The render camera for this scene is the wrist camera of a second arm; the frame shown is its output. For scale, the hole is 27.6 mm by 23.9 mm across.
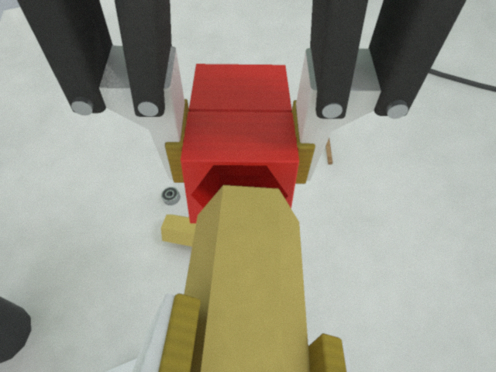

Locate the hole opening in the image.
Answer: (239, 195)

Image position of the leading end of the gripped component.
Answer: (248, 218)

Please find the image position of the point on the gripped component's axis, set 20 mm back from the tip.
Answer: (245, 285)

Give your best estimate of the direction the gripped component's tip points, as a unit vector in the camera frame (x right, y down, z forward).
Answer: [0.05, -0.70, 0.71]

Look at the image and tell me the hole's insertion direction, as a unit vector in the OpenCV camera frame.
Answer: [0.00, -0.73, 0.68]

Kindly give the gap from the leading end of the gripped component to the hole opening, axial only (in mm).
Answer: 9.0

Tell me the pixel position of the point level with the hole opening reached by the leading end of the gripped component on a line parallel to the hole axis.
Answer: (248, 193)

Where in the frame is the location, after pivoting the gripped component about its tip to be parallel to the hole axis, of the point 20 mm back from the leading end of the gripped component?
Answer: (249, 287)

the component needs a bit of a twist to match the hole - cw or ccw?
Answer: ccw

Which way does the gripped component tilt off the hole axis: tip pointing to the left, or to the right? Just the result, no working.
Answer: Right

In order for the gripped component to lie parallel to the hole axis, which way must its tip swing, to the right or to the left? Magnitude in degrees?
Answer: 3° left

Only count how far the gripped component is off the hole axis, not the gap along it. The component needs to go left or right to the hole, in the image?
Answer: Left

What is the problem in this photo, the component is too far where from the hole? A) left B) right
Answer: B

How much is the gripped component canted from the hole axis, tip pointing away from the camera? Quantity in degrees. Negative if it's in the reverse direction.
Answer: +3

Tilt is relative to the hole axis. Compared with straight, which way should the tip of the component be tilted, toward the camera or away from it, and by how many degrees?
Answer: Toward the camera, 3°

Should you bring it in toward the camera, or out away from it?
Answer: Out away from it

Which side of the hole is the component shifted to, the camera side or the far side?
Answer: The camera side, 1.0 mm.

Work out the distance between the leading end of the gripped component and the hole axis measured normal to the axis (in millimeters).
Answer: 2.6
